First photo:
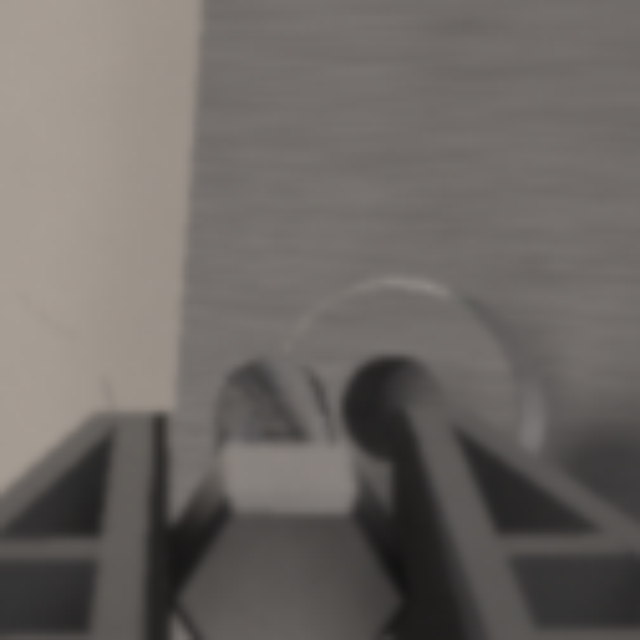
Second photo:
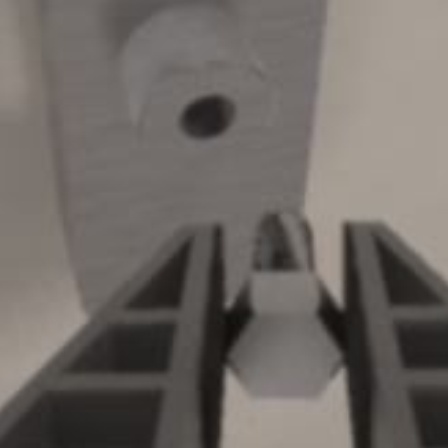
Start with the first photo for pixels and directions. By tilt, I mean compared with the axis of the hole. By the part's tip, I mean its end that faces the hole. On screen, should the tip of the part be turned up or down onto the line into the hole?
down
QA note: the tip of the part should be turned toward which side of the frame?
Right
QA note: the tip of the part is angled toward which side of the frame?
Left
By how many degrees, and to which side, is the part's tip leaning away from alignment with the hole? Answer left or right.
16 degrees, left
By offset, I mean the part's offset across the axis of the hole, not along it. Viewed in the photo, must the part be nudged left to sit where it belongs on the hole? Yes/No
No
